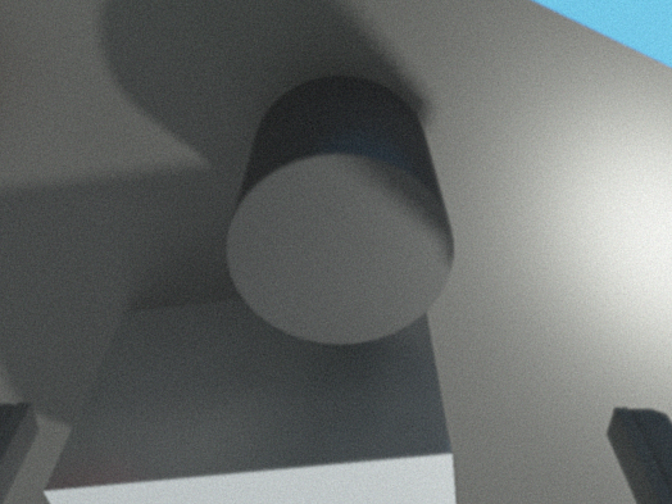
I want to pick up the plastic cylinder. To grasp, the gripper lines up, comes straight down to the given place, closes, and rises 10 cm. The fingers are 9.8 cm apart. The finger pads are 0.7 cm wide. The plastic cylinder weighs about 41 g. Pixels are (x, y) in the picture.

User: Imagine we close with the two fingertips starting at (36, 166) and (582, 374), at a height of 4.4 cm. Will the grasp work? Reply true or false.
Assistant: false
